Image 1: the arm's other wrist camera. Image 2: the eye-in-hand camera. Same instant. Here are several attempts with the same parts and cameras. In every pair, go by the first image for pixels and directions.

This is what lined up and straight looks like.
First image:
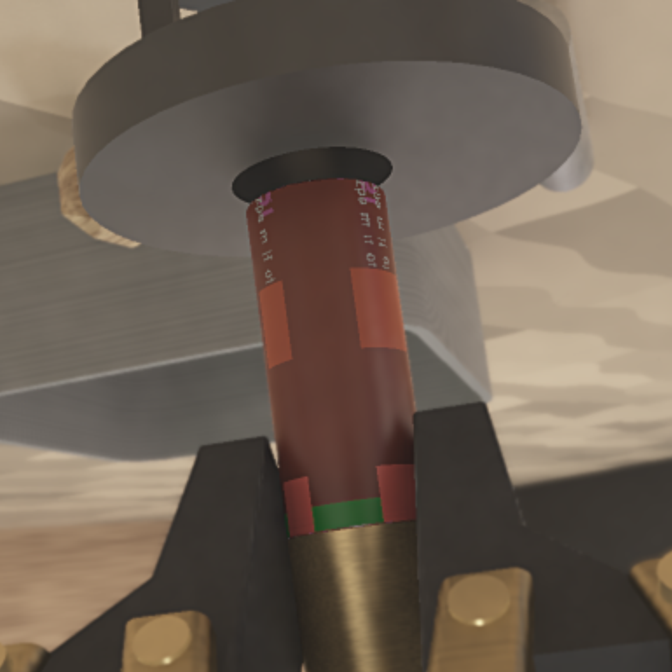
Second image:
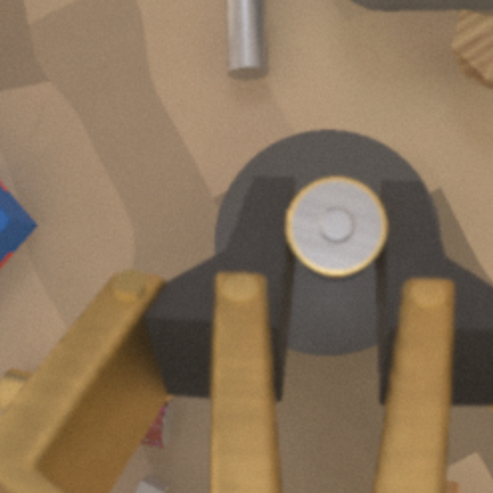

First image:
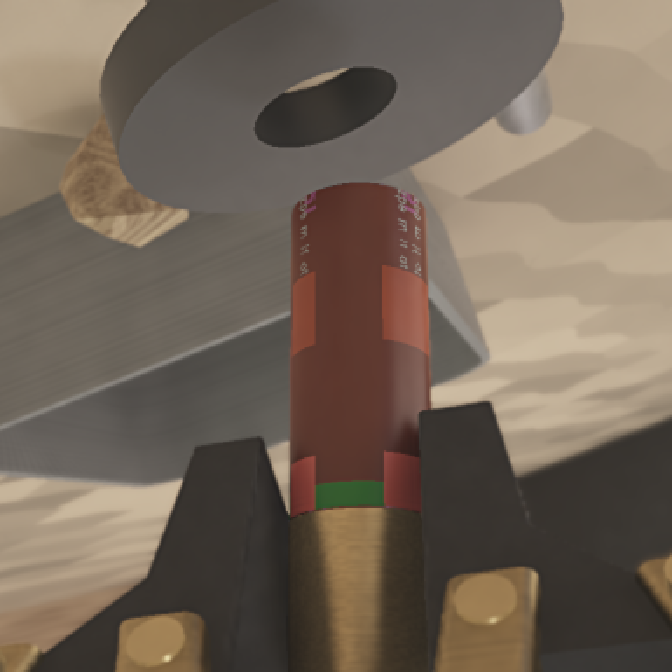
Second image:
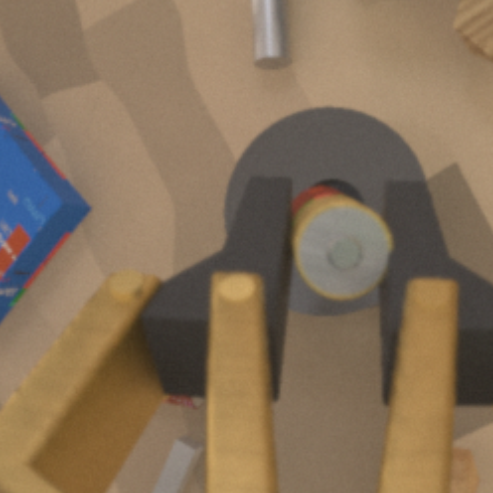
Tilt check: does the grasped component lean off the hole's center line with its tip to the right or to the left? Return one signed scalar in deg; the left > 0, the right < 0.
-16

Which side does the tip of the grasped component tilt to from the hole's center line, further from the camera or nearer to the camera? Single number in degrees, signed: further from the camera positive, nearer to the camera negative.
10

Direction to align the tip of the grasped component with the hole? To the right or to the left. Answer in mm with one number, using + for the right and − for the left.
0

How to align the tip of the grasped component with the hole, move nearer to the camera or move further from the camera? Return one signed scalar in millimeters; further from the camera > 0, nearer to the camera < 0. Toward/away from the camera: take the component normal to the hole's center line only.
3

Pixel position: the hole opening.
(325, 109)

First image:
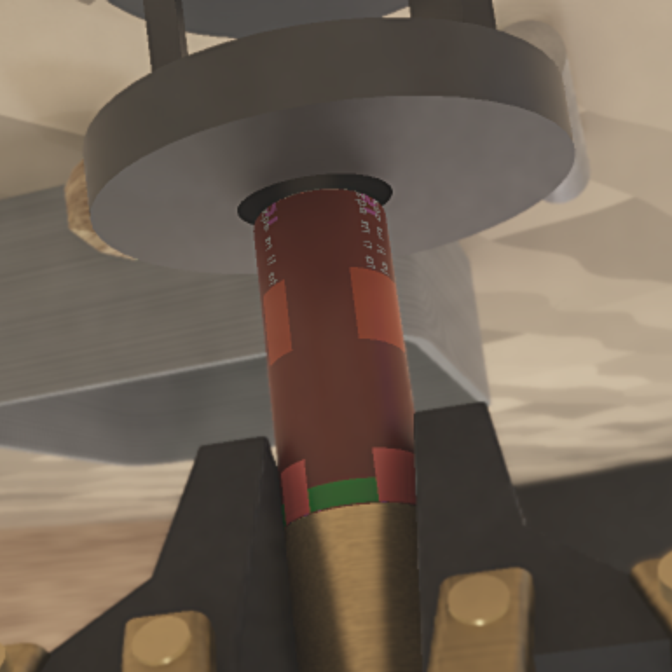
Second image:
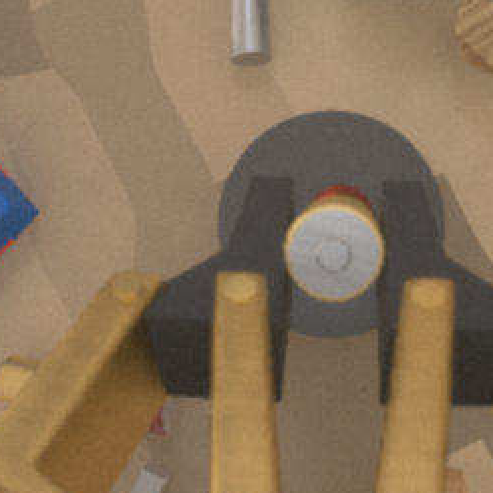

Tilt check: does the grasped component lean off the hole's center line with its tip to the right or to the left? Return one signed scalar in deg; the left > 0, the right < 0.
-1

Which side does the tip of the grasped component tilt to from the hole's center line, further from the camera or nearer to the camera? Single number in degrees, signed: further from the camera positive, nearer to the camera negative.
12

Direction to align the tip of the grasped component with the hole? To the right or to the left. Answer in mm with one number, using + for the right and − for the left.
0

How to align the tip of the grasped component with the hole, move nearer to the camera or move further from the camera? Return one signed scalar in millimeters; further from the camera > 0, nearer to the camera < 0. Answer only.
-2

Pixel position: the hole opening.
(314, 203)

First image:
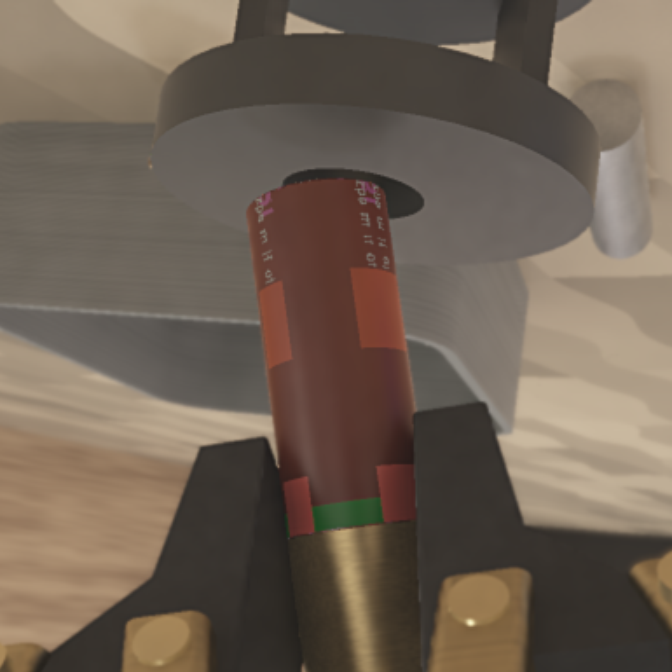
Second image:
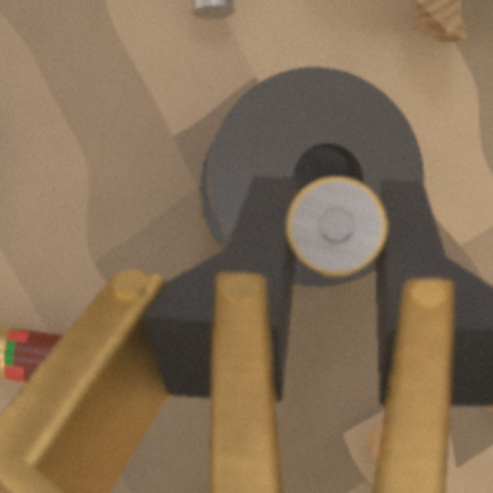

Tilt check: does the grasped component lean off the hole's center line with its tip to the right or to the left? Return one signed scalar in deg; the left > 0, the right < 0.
15

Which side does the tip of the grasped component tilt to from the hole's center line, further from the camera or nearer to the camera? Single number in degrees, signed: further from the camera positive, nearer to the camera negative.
1

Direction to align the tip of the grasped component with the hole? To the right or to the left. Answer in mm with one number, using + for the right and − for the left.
4

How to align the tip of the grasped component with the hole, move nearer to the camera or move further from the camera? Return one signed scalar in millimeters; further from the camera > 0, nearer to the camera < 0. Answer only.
15

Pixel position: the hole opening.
(353, 195)

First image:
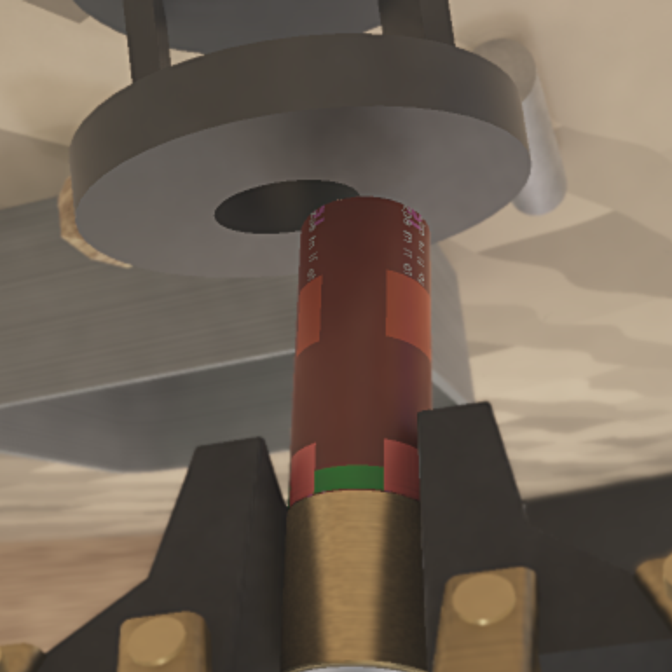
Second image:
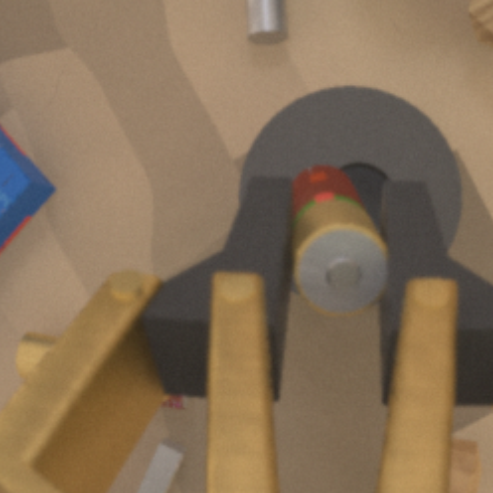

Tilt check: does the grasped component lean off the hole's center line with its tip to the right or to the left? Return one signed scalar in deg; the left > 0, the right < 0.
-8

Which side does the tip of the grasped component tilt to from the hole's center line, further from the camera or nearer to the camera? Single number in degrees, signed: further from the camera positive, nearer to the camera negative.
18

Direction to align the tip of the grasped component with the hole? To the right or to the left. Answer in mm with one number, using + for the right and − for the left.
-8

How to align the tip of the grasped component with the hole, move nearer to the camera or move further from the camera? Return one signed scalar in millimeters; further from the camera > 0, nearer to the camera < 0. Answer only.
2

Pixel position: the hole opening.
(287, 208)

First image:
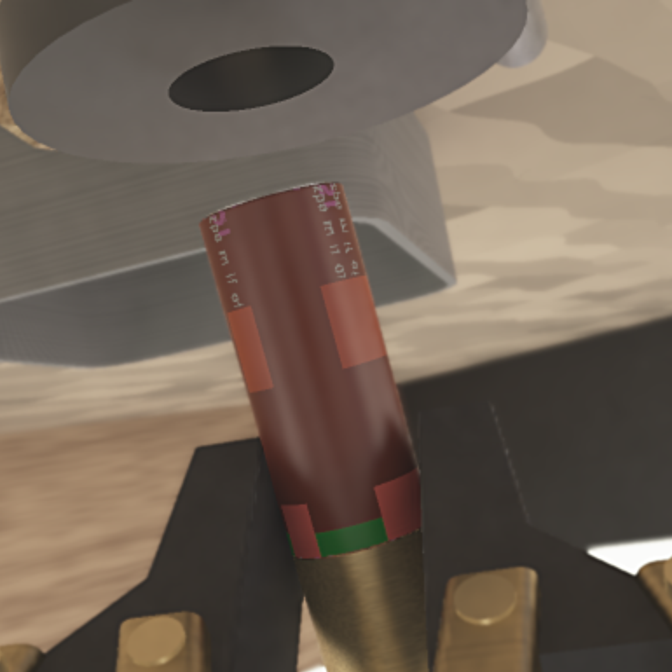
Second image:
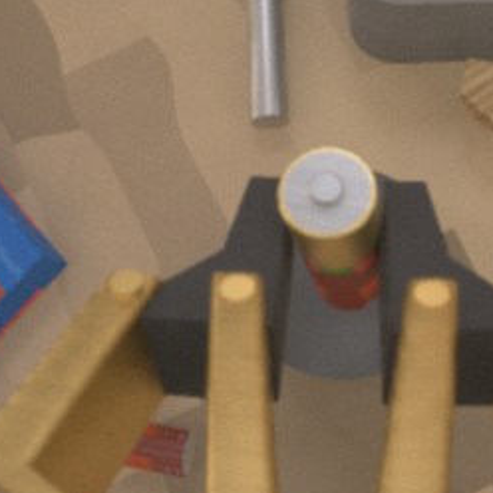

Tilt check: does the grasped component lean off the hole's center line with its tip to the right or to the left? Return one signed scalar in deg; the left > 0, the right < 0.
4

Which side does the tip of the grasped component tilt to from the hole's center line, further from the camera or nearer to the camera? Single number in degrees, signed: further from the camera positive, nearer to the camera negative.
-7

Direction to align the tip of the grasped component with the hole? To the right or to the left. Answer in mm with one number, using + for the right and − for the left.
1

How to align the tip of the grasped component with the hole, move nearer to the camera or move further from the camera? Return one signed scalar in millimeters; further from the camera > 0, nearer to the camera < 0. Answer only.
2

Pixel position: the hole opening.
(251, 80)
